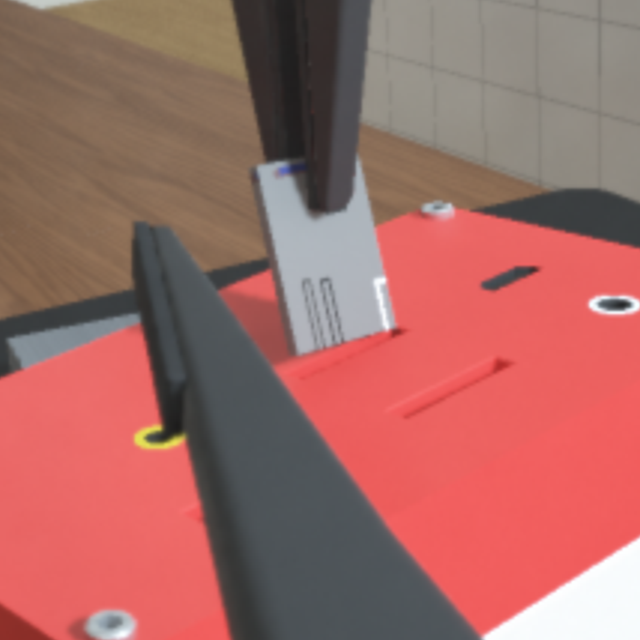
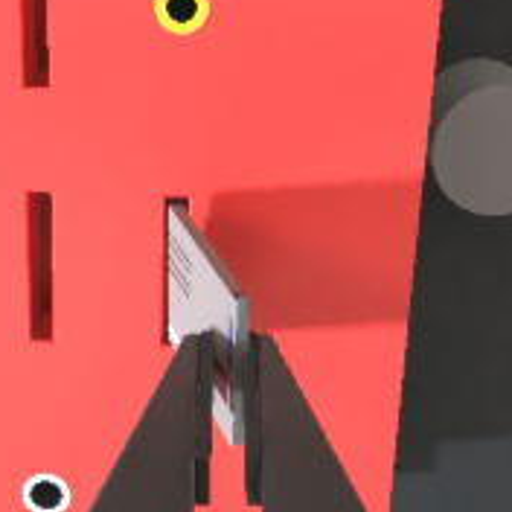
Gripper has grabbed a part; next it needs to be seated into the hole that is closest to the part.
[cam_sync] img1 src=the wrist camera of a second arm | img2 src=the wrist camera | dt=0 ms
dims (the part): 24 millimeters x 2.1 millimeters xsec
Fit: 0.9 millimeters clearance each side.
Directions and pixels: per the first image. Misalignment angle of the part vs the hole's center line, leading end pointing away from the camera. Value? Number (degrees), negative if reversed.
-18

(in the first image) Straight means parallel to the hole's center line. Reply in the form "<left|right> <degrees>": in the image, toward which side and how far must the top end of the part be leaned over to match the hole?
right 9

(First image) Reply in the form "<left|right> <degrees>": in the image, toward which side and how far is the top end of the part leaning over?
left 9

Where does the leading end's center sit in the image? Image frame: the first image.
(344, 342)

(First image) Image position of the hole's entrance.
(347, 351)

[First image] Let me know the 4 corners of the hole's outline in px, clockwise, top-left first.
(285, 372), (390, 324), (408, 330), (302, 379)

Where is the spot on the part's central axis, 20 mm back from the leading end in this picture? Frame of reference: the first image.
(318, 226)

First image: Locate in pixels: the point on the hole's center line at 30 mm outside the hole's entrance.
(337, 182)

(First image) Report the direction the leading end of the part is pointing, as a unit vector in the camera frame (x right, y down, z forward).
[0.21, 0.98, -0.03]

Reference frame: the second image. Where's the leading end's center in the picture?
(175, 273)

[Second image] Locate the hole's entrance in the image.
(175, 273)

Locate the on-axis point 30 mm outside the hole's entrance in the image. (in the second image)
(167, 348)

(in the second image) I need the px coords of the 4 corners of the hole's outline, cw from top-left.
(165, 196), (189, 197), (185, 346), (162, 346)

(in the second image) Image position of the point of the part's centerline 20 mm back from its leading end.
(213, 333)

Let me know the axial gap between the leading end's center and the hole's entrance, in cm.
0.19

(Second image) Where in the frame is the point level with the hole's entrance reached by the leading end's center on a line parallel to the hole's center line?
(175, 269)

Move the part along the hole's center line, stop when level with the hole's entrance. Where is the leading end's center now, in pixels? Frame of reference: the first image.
(344, 352)
